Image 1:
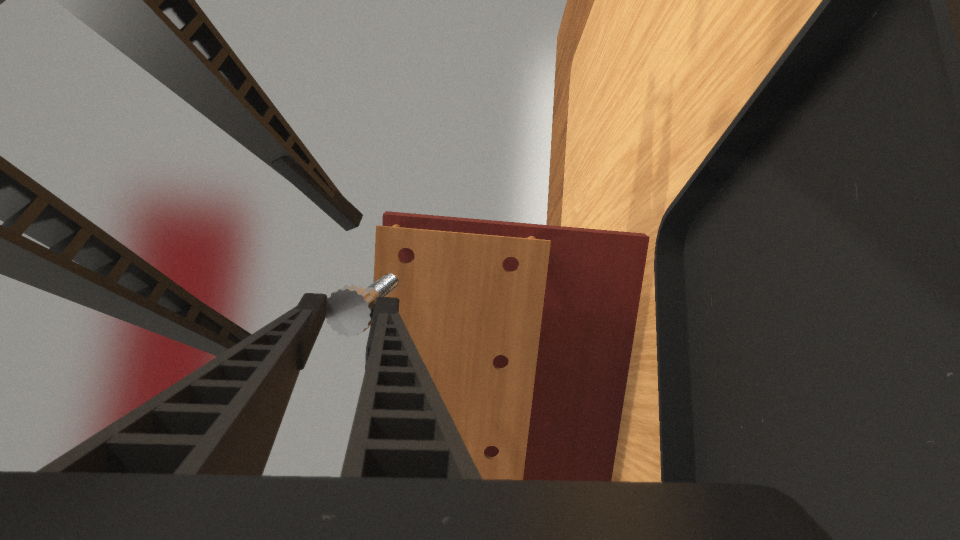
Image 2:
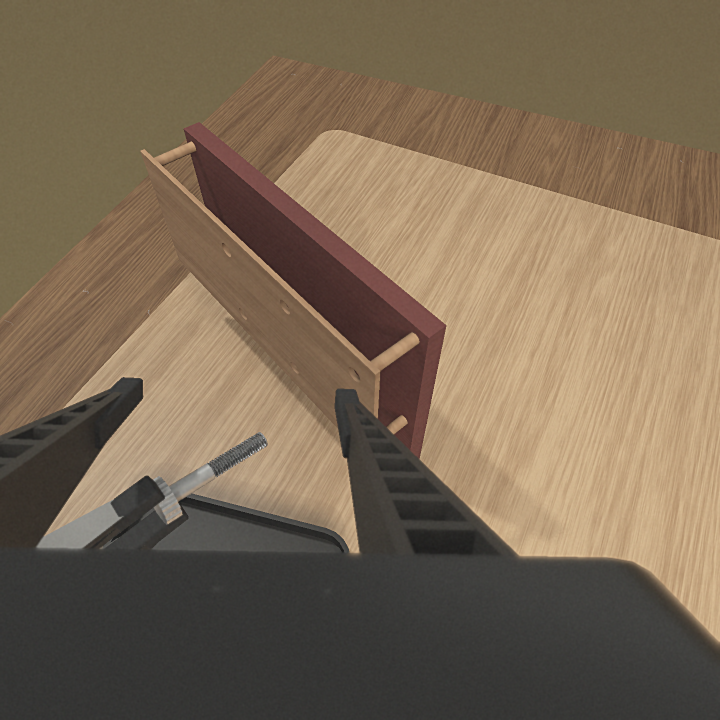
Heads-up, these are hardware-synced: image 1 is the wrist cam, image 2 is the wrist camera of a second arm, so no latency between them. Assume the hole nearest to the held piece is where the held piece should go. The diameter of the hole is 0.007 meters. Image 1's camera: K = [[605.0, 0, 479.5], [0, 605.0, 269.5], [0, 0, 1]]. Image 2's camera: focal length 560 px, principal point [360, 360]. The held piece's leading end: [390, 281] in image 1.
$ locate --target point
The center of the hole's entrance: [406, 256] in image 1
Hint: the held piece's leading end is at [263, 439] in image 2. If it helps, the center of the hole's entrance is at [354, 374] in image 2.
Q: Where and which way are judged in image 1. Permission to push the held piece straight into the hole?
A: No. Swing the held piece's back end 9.5° right, pivoting on its leading end. Then push it straight in.
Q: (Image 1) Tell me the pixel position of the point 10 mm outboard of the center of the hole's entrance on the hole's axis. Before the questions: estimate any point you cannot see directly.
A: [403, 261]
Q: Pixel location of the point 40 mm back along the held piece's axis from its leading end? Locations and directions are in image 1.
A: [347, 312]
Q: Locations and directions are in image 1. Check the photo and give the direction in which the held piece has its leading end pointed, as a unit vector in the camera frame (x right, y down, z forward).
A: [0.17, -0.21, 0.96]
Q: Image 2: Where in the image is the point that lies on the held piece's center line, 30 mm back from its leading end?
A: [185, 486]
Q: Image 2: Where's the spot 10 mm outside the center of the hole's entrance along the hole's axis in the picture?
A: [333, 389]
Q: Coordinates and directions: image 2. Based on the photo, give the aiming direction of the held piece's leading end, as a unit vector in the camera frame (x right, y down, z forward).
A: [0.74, -0.43, 0.52]
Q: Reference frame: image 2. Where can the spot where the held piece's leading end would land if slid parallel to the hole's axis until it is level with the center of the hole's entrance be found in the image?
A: [354, 374]
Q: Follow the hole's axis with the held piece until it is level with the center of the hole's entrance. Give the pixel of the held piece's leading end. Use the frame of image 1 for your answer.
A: [405, 255]
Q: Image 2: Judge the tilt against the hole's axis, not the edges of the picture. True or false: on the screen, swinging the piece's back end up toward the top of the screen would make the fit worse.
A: True
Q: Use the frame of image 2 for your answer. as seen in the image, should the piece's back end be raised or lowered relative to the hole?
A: it should be lowered.
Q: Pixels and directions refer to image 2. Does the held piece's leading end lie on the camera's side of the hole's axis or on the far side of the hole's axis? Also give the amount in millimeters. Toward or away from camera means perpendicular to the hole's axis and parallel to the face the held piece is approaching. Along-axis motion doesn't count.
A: Camera's side, 0.4 mm
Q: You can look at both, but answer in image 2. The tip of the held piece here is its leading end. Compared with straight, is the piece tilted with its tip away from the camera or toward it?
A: It's tilted with its tip away from the camera.
